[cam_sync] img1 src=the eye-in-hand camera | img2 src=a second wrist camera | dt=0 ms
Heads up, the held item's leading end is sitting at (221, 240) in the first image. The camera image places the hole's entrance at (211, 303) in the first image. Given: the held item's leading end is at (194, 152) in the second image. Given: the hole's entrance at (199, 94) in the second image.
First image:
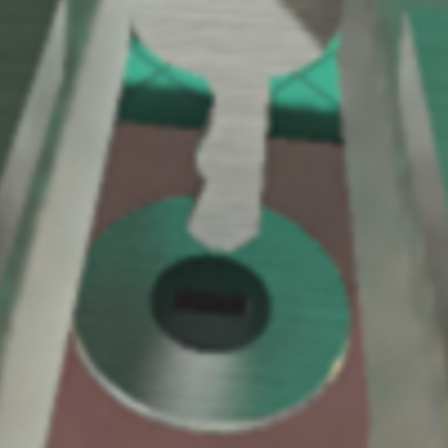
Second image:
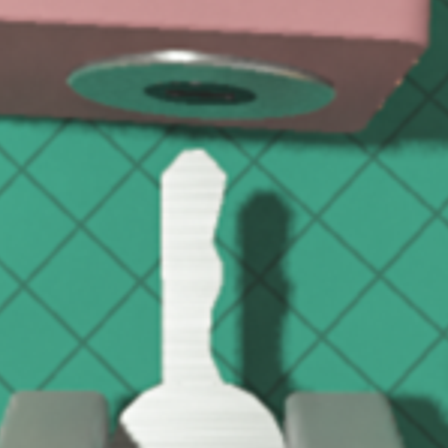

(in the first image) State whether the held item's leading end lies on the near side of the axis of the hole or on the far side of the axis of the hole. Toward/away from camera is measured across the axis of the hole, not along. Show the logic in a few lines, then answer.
The first image: tip at (221, 240), hole at (211, 303)
The second image: tip at (194, 152), hole at (199, 94)
Let g be the gap along the axis, d the offset away from the first image's camera, and s the offset to the right in the first image
s ≈ 0.0 mm
In the first image it looks 6.8 mm out along the axis: 0.61 g + 0.79 d = 6.8
In the second image it looks 7.2 mm out along the axis: 0.98 g + 0.2 d - 0.02 s = 7.2
Solving: g = 6.6 mm, d = 3.5 mm
=> Far side

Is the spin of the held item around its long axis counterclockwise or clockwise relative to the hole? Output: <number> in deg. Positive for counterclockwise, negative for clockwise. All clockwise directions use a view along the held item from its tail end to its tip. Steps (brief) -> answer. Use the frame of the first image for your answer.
Across its tip, its midline runs from (211, 240) to (232, 241)
Matched to the hole, that would run from (211, 240) to (232, 241)
So it's rolled about 0°
=> 0

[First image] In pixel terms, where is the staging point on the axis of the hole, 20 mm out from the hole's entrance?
(231, 184)

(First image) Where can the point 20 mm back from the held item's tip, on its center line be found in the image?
(229, 116)

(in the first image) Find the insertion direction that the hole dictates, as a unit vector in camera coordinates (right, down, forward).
[-0.14, 0.76, 0.64]

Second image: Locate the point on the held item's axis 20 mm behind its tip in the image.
(195, 317)

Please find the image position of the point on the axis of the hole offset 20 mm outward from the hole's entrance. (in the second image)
(189, 260)

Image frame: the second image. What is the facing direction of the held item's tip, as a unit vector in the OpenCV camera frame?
[0.00, -0.99, 0.13]

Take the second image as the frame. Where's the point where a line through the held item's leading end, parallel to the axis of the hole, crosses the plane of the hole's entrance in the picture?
(197, 99)

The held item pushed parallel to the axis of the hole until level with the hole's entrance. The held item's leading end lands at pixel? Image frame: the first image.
(215, 278)
